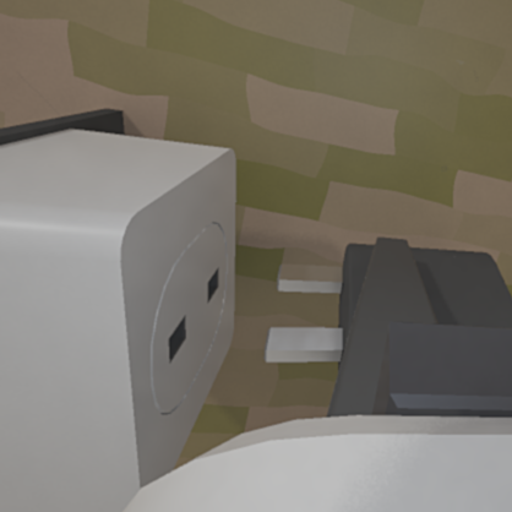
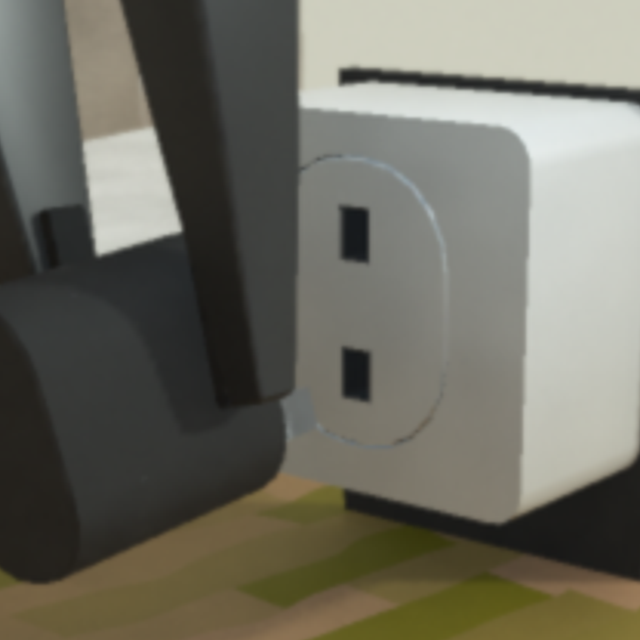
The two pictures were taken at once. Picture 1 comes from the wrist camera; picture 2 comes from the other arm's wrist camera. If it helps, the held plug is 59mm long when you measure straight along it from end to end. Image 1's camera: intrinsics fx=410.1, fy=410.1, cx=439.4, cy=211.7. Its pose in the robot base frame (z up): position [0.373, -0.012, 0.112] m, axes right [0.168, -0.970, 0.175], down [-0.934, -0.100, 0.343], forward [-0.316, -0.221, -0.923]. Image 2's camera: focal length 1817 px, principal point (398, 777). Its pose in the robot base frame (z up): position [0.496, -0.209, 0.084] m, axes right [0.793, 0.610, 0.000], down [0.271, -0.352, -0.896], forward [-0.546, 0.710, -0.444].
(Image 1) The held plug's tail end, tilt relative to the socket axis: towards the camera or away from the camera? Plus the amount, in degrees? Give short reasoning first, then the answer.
If it were straight, the held plug would be seen about 82° from end-on
It's seen about 86° from end-on
Its tail end leans 86 - 82 = 4° away from the camera, so its tip points towards the camera
Answer: Away, 4°

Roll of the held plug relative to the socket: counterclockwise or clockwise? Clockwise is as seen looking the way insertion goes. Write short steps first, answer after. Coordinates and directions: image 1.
Across its tip, its midline runs from (263, 356) to (279, 269)
Matched to the socket, that would run from (264, 344) to (279, 279)
So it's rolled about 14° counterclockwise
Answer: Counterclockwise

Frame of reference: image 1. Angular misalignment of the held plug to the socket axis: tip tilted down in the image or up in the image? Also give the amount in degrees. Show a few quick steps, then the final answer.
Tip at (272, 307)
50 mm back along its center line: (463, 312)
If it were straight, that would be at (467, 316)
The difference has a component of 4.7 px up in the image
At about 3.72 px/mm, that's 4.7 / 3.72 = 1.3 mm
Its tail end leans asin(1.3 / 50) = 1° that way, so its tip points down in the image
Answer: Down, 1°

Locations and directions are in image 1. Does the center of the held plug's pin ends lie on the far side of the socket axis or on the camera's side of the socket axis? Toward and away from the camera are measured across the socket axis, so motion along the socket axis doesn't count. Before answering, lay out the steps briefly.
Image 1: tip at (272, 307), socket at (197, 308)
Image 2: tip at (288, 336), socket at (355, 305)
Let g be the gap along the axis, d the offset away from image 1's camera, and s the offset downward in image 1
s ≈ -1.0 mm
In image 1 it looks 16.0 mm out along the axis: 0.96 g + 0.28 d = 16.0
In image 2 it looks 1.8 mm across the axis (down is positive): 0.61 d - 0.79 s = 1.8
Solving: g = 16.2 mm, d = 1.7 mm
Answer: Far side
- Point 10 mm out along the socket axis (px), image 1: (243, 310)
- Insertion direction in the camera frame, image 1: [-0.97, -0.10, -0.22]
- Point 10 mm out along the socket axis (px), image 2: (314, 316)
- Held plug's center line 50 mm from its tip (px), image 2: (43, 428)
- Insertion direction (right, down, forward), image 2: [0.61, -0.35, 0.71]
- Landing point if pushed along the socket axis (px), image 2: (354, 318)
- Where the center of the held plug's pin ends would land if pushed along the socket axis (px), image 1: (200, 304)
